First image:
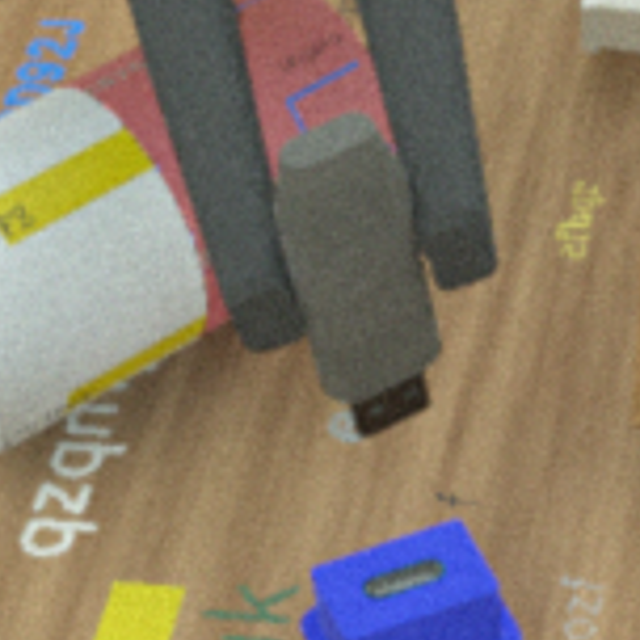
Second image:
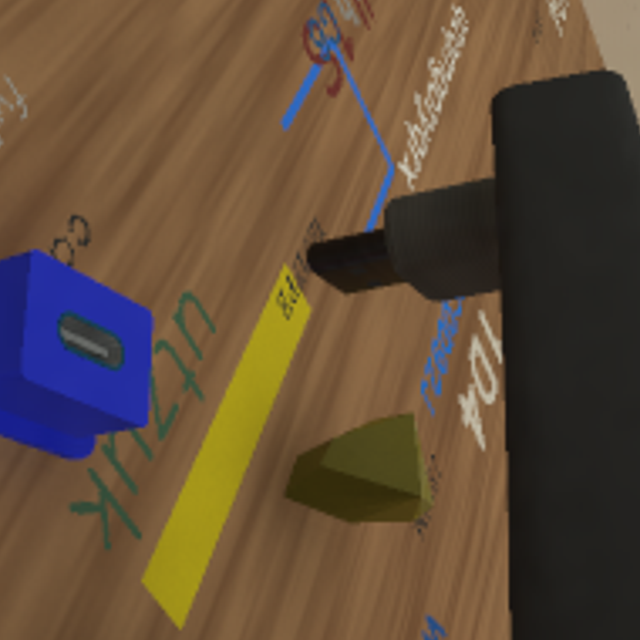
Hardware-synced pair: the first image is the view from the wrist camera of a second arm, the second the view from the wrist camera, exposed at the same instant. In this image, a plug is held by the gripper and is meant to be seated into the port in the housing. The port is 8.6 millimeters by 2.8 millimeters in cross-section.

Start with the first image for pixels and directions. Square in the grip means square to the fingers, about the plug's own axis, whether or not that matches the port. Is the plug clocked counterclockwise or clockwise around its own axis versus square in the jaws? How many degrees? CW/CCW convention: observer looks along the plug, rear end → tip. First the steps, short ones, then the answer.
Across its tip, its midline runs from (357, 436) to (429, 399)
Square in the fingers, that would run from (353, 427) to (433, 408)
So it's rolled about 18° counterclockwise
So: 18 degrees counterclockwise
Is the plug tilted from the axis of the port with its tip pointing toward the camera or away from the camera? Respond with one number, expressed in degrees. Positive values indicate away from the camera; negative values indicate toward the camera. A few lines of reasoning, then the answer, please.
If it were straight, the plug would be seen about 48° from end-on
It's seen about 45° from end-on
Its rear end leans 48 - 45 = 3° toward the camera, so its tip points away from the camera
So: 3
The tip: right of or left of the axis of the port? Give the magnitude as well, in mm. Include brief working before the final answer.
Tip at (393, 418), port at (404, 578)
Gap along the axis ≈ 24.0 mm
Pushed straight in, it lands at (413, 585)
Its miss has a component of 8.0 px right
Scale that way ≈ 9.36 px/mm
Offset = 8.0 / 9.36 = 0.9 mm
So: 0.9 mm right
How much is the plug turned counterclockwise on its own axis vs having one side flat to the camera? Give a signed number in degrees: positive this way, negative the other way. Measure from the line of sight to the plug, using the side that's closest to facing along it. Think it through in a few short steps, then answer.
Across its tip, its midline runs from (357, 436) to (429, 399)
Square to the camera, that would run from (353, 427) to (433, 408)
So it's rolled about 18° counterclockwise
So: 18
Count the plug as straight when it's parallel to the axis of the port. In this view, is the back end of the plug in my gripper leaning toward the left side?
Yes
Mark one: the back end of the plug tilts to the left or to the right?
left
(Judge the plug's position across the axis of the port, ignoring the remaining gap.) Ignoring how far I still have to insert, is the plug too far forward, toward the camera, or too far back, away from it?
It's too far forward.
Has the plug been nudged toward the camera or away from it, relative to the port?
Toward it
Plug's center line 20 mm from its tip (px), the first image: (357, 267)
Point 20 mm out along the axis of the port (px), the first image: (387, 440)
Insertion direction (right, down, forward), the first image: [0.08, 0.62, 0.78]
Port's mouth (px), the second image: (92, 341)
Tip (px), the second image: (326, 270)
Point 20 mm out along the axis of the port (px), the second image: (285, 298)
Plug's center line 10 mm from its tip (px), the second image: (447, 245)
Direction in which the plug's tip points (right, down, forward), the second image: [-0.92, 0.17, 0.35]
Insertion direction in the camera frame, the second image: [-0.88, 0.17, 0.44]
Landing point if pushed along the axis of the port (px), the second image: (89, 325)
